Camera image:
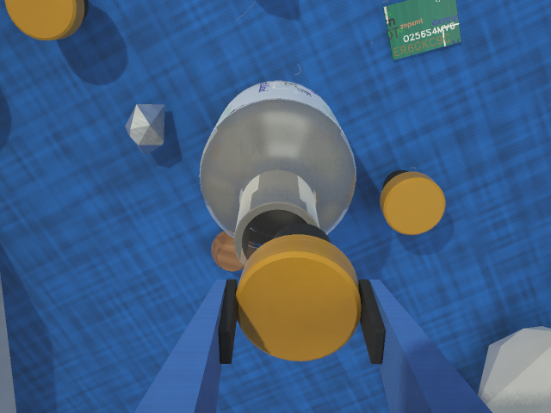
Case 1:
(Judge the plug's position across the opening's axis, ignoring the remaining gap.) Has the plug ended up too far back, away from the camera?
Yes
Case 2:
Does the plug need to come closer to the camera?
Yes.
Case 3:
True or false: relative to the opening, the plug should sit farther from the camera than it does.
False
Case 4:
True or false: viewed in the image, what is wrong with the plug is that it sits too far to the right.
True
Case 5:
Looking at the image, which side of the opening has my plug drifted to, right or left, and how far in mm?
Right, 7 mm
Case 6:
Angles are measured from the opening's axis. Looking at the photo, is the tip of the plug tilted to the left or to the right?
To the right.
